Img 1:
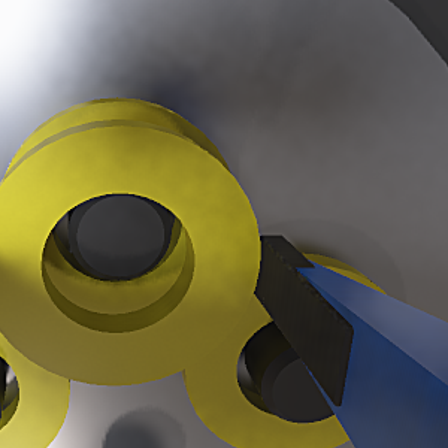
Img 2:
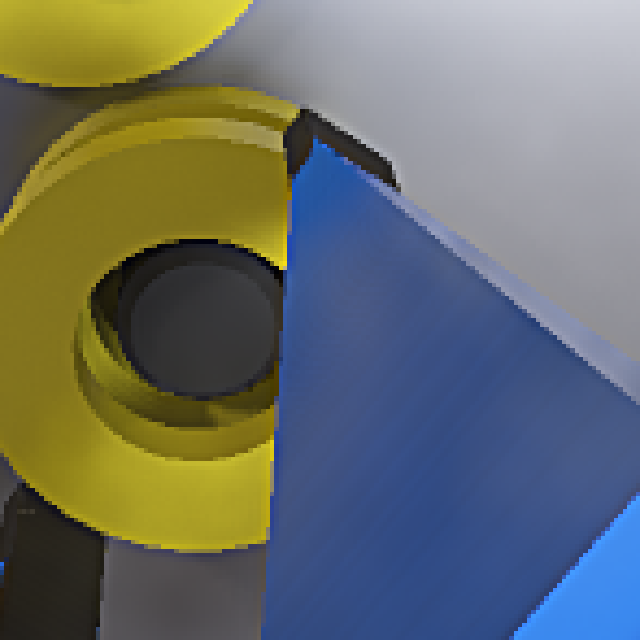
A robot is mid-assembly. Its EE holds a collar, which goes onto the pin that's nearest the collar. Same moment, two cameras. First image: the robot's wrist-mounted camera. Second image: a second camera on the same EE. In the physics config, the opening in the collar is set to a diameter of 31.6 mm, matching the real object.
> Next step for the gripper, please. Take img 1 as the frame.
It's lined up and straight, so push it straight on.

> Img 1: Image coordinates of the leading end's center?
(114, 250)

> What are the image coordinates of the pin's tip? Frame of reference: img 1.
(120, 236)

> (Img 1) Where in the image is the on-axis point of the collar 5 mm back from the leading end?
(116, 260)

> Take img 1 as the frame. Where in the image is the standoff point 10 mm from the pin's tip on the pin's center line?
(125, 256)

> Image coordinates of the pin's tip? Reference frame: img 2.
(202, 329)

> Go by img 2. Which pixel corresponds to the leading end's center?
(197, 324)

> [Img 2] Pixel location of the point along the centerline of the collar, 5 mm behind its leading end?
(196, 343)

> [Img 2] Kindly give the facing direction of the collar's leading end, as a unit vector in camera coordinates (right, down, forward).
[0.01, -0.26, 0.96]

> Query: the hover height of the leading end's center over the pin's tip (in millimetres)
2.9 mm

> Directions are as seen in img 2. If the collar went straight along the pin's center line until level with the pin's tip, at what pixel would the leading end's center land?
(196, 313)

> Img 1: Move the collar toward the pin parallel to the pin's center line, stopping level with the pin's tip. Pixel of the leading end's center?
(113, 245)

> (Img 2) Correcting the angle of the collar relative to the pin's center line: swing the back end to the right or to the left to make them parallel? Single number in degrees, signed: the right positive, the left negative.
0
